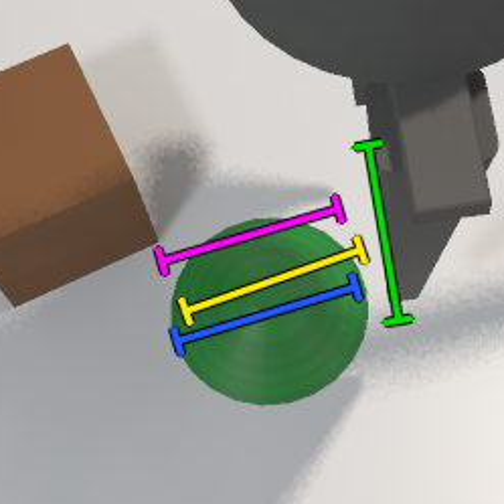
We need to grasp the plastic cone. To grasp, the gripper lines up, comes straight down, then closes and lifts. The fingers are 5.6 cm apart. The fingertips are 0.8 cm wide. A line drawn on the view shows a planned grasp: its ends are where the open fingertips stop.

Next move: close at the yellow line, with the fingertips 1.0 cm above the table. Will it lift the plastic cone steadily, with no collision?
No
